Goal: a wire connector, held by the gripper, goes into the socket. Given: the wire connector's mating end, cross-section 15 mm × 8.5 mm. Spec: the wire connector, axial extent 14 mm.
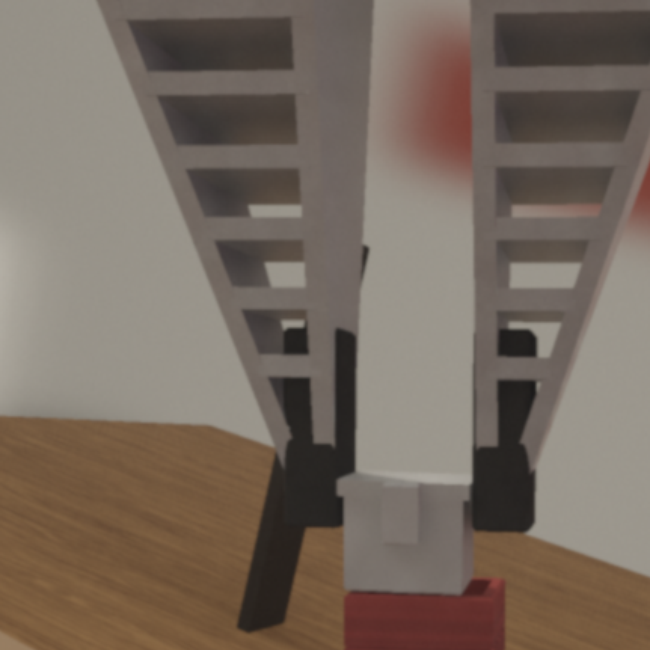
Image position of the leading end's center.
[410, 584]

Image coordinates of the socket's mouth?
[429, 585]

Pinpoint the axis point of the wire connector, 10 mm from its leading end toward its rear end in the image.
[411, 508]

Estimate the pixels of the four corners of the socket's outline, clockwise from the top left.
[360, 591], [380, 576], [492, 579], [482, 595]

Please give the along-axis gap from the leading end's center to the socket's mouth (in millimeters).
0.5 mm

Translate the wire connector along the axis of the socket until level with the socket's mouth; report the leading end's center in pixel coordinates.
[410, 588]

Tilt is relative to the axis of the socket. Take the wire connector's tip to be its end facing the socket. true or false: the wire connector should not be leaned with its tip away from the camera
true

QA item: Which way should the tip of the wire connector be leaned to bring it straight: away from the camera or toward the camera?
The tip should be leaned 3° toward the camera.

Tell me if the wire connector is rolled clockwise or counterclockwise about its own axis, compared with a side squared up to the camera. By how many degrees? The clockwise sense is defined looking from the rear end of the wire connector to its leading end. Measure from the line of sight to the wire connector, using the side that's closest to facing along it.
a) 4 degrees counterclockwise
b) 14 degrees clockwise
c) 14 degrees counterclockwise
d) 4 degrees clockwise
b

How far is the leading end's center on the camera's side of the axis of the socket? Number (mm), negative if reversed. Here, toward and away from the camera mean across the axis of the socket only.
1.4
